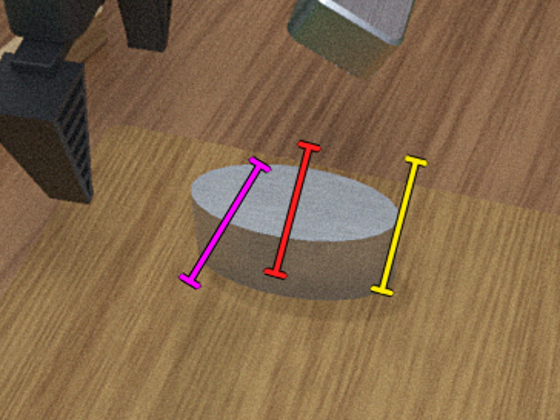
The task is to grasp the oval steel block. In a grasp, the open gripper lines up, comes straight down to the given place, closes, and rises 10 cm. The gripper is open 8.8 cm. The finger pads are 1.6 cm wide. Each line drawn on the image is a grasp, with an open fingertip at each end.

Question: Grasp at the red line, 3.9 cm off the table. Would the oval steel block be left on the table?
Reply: No.
